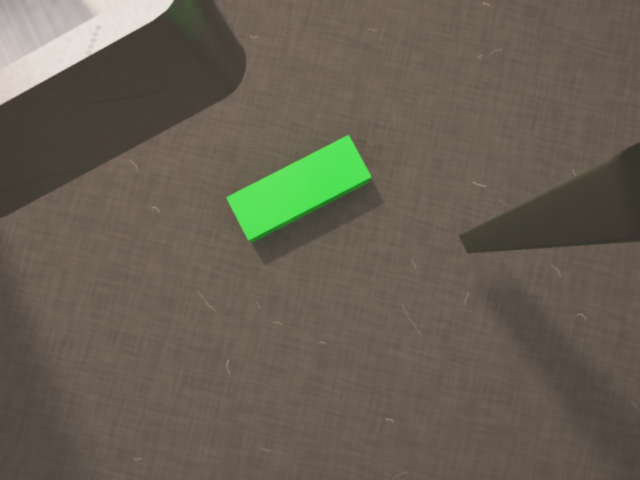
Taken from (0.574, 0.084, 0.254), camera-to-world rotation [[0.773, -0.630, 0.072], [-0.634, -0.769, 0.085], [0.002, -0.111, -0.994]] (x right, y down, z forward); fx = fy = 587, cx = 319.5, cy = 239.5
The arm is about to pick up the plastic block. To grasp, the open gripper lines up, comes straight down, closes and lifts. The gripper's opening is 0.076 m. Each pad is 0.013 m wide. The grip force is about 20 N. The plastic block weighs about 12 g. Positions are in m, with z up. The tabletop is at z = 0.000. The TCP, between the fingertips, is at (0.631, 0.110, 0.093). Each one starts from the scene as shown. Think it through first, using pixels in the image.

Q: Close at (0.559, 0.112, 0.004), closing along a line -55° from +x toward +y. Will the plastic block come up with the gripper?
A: Open fingertips: (164, 252) and (335, 301)
Their height above the table: 0.004 m
Way in: clear.
Between the pads: nothing. They close 0.008 m to the side of it.
Answer: No.

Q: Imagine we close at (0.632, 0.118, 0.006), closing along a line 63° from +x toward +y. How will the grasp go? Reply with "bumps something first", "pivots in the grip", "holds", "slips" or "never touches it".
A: Open fingertips: (354, 74) and (392, 242)
Their height above the table: 0.006 m
Way in: clear.
The fingers overlap it by 0.005 m from their tips.
They meet a corner or a slope.
That's too steep for friction to hold.
Answer: slips

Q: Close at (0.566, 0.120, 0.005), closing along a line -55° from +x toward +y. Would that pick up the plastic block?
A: Open fingertips: (164, 226) and (335, 275)
Their height above the table: 0.005 m
Way in: clear.
The fingers overlap it by 0.006 m from their tips.
They only catch its edge, so the first finger pushes it aside.
Answer: No

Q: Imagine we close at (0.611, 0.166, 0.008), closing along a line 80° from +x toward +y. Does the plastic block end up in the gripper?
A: Open fingertips: (223, 29) and (308, 177)
Their height above the table: 0.008 m
Way in: a finger hits the plastic block at (324, 178).
Answer: No.
